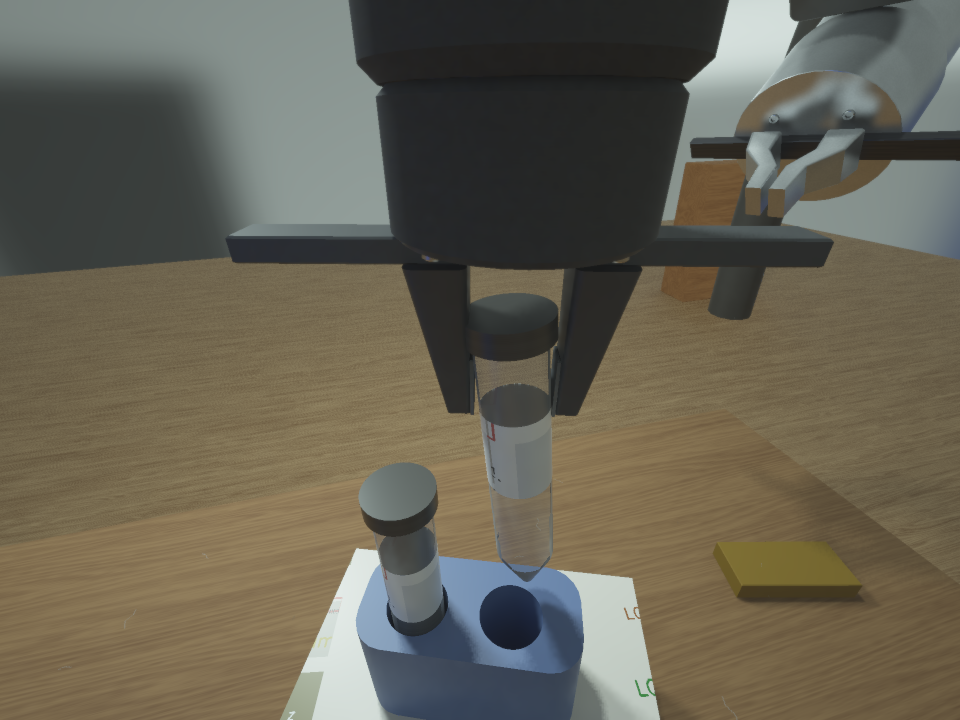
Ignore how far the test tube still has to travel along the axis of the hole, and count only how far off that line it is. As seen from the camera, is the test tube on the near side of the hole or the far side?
far
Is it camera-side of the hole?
No.
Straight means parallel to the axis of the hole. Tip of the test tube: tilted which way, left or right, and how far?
4° to the right
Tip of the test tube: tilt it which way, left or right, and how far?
4° to the left
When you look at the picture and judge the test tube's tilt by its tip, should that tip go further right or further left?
The tip should go further left.
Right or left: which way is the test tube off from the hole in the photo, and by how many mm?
Right, 5.3 mm
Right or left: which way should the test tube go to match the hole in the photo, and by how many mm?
Left, 5.3 mm
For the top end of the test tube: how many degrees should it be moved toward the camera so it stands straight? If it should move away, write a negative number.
-2°
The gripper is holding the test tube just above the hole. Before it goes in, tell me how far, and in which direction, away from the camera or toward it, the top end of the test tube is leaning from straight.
2 degrees, toward the camera
